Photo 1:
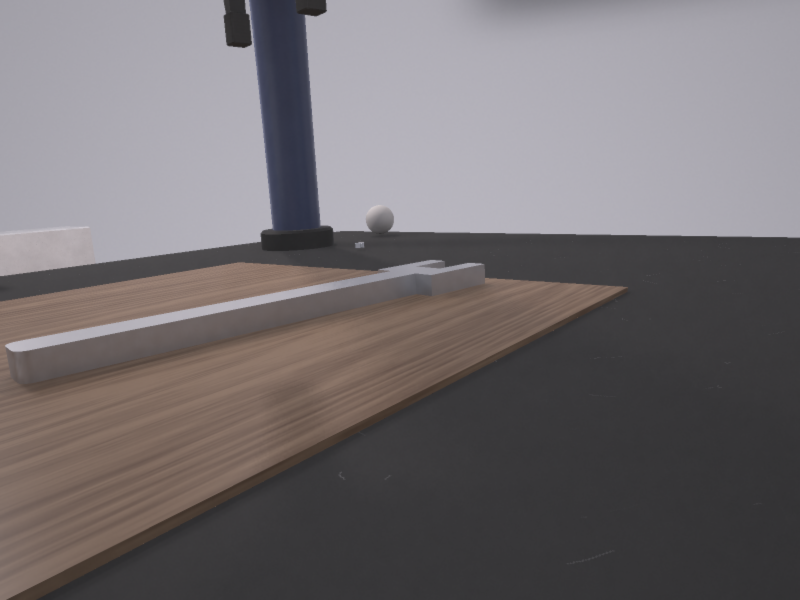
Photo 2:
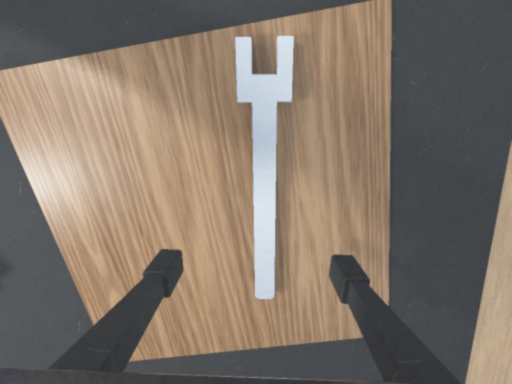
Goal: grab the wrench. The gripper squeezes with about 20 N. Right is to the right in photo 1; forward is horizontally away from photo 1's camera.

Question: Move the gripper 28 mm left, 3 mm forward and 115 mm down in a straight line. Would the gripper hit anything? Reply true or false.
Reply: false
